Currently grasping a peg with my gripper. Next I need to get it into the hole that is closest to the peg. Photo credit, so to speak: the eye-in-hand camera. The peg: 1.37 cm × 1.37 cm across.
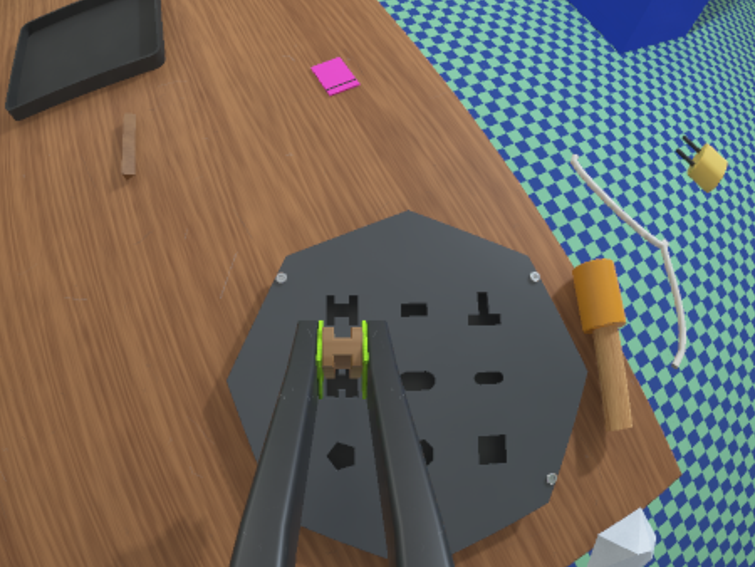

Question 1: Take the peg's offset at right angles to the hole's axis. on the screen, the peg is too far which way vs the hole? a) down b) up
b
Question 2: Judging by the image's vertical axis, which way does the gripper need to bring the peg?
Down
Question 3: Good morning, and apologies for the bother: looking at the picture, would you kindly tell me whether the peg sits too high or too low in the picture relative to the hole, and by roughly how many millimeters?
Too high, by 1.6 mm
